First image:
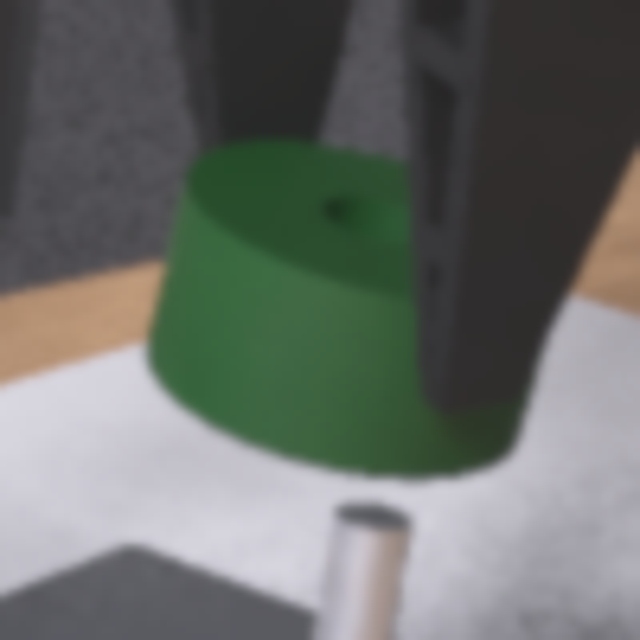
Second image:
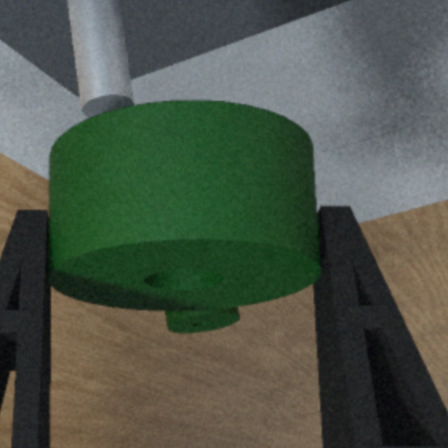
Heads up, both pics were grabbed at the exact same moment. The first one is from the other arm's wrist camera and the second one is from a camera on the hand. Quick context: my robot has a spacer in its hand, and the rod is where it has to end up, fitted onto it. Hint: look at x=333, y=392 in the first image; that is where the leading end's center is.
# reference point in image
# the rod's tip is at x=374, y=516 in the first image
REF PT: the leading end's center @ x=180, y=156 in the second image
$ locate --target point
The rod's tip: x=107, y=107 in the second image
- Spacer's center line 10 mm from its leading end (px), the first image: x=361, y=285
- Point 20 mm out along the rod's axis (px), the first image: x=412, y=288
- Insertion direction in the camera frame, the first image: [-0.18, 0.95, 0.24]
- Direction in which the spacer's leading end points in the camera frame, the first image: [-0.27, 0.91, 0.31]
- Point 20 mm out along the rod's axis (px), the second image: x=128, y=256
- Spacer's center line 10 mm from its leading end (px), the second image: x=182, y=232
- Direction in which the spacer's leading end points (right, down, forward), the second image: [-0.01, -0.97, 0.24]
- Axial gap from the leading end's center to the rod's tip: 8 mm
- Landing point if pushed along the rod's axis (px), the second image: x=171, y=97
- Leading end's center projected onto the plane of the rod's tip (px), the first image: x=319, y=481
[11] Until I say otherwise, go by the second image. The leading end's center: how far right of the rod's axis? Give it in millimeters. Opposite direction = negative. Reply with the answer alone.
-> 8
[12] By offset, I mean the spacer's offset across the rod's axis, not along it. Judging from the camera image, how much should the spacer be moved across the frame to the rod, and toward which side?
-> 8 mm toward the left
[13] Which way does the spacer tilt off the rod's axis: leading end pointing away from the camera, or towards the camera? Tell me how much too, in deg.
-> 1° towards
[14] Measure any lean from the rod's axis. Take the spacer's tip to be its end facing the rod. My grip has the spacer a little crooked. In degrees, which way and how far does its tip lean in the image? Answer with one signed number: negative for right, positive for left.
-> -7°
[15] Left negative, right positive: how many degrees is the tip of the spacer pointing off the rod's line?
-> 7°
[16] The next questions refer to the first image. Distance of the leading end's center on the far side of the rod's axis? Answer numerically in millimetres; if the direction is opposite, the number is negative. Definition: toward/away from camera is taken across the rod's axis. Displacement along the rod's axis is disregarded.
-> 6
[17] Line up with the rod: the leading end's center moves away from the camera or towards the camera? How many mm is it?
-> 6 mm towards
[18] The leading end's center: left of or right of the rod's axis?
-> Left
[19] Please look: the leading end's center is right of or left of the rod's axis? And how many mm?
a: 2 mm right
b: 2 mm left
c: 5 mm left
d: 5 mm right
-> c
